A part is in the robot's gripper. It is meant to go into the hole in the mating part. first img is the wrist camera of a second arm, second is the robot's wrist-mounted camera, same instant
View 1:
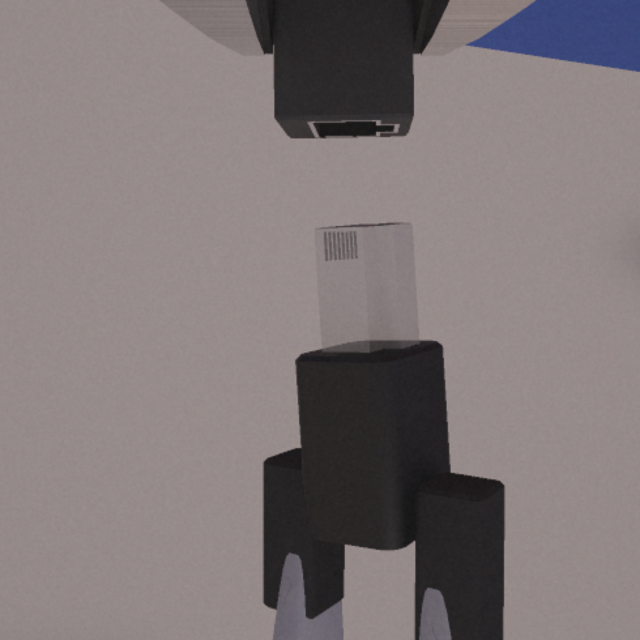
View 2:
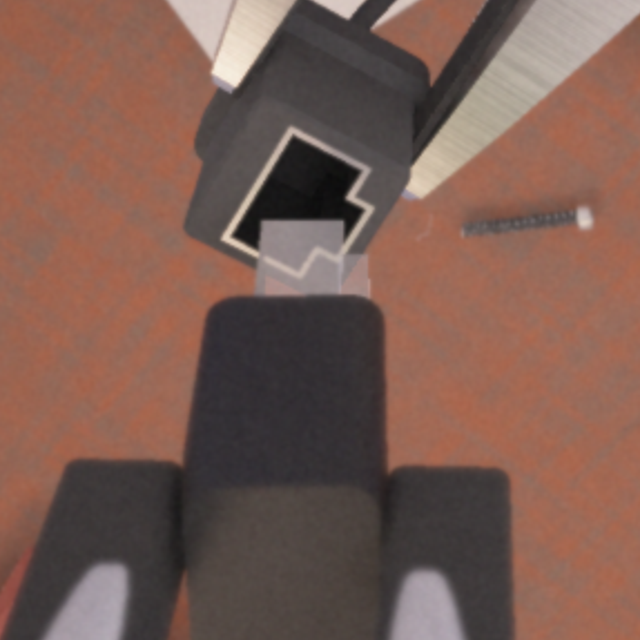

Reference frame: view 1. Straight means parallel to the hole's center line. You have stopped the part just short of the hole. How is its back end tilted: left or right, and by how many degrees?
Right, 3.0°

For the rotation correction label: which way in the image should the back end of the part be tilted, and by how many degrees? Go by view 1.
Left, 3.0°

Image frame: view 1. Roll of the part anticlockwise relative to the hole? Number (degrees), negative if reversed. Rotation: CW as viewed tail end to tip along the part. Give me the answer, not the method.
+29.9

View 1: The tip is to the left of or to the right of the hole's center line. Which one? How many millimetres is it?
Right, 1.9 mm

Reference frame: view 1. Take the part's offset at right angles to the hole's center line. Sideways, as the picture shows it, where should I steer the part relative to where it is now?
Further left

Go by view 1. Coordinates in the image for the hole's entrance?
(345, 129)

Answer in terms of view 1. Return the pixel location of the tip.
(362, 225)

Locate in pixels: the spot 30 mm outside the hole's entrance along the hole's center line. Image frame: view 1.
(348, 373)

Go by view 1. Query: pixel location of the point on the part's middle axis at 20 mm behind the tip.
(373, 388)

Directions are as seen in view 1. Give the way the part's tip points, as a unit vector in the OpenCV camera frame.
[-0.06, -1.00, -0.02]

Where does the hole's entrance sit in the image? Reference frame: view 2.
(295, 204)

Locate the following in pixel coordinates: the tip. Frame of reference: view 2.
(303, 278)

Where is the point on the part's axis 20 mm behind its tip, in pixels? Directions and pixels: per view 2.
(294, 421)

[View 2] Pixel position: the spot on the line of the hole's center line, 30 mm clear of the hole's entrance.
(260, 392)

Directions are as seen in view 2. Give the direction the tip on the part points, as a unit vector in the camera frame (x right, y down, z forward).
[-0.04, -0.41, 0.91]

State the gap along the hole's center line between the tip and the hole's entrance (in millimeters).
11.8 mm

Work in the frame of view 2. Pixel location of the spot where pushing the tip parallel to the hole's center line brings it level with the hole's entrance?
(314, 212)

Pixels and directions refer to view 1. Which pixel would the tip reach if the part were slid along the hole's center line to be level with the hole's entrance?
(361, 128)
